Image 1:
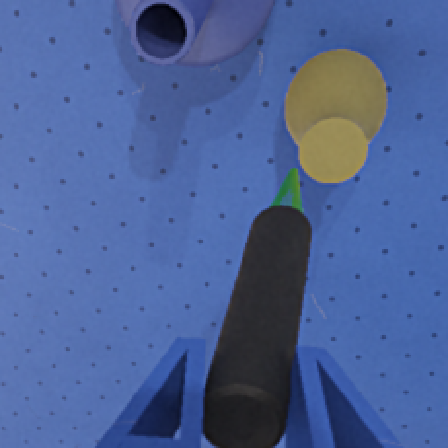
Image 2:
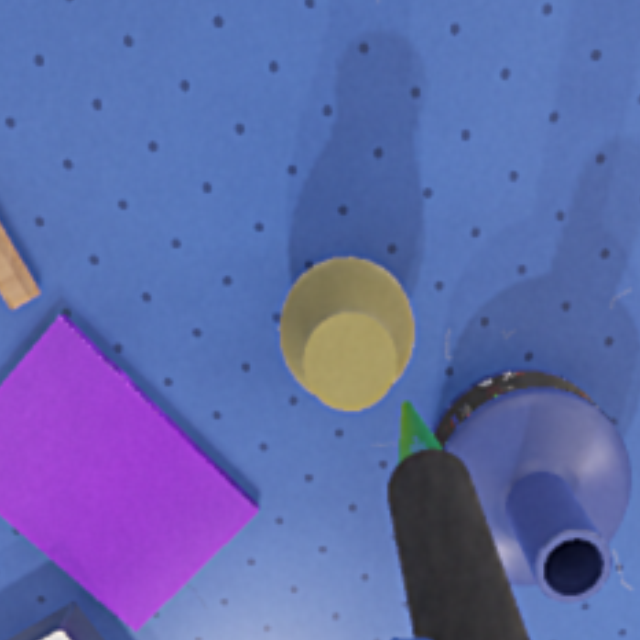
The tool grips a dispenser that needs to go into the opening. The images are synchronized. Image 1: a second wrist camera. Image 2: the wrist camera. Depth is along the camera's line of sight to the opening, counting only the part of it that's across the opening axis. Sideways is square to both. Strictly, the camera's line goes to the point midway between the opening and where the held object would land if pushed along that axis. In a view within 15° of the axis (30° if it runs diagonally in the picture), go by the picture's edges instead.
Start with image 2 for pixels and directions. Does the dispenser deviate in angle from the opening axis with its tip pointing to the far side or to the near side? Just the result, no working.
Near side

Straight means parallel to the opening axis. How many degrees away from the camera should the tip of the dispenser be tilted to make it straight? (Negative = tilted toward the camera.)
5°

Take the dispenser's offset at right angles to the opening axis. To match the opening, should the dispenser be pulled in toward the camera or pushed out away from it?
Pushed out
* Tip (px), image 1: (293,171)
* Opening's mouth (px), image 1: (161,31)
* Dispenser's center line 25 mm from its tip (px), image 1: (285,212)
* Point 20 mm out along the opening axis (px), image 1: (142,62)
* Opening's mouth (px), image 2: (573,567)
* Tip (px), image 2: (406,406)
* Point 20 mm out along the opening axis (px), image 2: (597,610)
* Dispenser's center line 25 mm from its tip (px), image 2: (421,460)
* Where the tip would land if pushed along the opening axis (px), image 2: (406,405)
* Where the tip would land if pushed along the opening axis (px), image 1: (293,171)

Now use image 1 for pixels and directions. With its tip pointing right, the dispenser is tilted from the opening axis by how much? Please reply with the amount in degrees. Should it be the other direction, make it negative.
3
